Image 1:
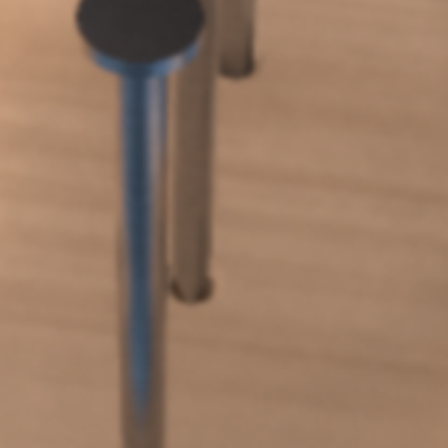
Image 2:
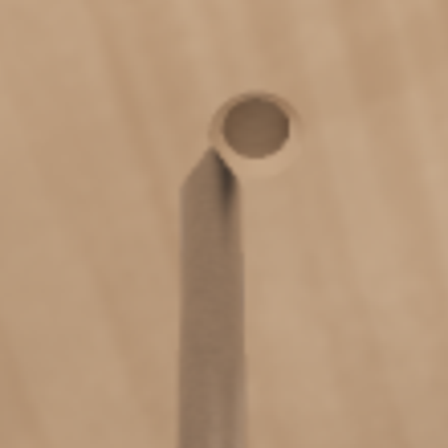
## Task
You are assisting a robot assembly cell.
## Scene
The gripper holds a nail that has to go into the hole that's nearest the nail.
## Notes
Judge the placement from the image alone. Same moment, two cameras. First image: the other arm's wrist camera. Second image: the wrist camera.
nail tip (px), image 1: [190, 304]
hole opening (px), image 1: [192, 280]
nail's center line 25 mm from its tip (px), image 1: [195, 67]
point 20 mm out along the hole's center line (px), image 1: [197, 96]
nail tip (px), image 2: [211, 150]
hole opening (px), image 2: [256, 135]
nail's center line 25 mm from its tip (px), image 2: [211, 410]
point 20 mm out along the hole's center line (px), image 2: [262, 334]
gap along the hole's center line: 0.1 mm
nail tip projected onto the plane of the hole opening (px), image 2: [211, 149]
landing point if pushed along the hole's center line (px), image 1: [190, 305]
